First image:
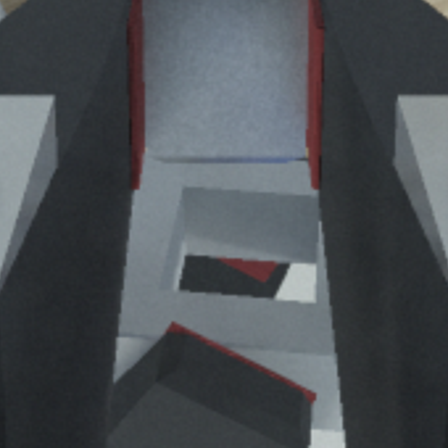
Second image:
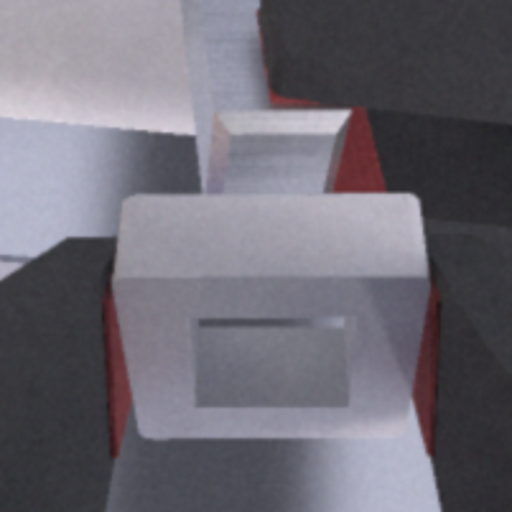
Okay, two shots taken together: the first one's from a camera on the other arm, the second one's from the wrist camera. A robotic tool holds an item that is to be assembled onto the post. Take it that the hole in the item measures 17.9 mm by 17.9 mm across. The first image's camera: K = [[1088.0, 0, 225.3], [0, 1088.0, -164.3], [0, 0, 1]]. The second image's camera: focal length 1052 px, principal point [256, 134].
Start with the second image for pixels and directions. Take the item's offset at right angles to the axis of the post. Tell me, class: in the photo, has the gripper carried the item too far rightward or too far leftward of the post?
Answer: It has carried it too far leftward.
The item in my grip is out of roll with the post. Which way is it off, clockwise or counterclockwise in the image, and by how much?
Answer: Counterclockwise, by 7°.
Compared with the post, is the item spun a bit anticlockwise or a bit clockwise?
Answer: anticlockwise
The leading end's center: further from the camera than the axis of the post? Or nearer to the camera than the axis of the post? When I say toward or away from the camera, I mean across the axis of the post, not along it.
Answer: further
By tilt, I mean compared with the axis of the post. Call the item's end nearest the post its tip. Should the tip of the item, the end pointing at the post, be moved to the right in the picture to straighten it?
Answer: No
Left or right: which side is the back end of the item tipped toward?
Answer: Left
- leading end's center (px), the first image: [244, 240]
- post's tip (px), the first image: [225, 132]
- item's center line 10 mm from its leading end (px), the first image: [244, 303]
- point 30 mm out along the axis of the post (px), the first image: [225, 354]
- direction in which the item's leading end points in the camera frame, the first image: [-0.01, -0.93, -0.37]
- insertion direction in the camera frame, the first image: [0.00, -0.97, -0.25]
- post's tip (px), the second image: [277, 170]
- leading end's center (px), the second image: [271, 283]
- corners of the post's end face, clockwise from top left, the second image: [231, 134], [336, 133], [320, 204], [221, 206]
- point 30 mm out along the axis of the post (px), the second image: [315, 374]
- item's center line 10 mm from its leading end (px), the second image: [271, 356]
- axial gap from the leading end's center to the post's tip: 16 mm
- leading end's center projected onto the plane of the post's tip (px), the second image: [254, 183]
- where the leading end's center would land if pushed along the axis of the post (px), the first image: [244, 120]
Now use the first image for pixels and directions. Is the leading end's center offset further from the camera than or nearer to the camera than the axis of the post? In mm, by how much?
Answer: 3 mm further
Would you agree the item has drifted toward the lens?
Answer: No
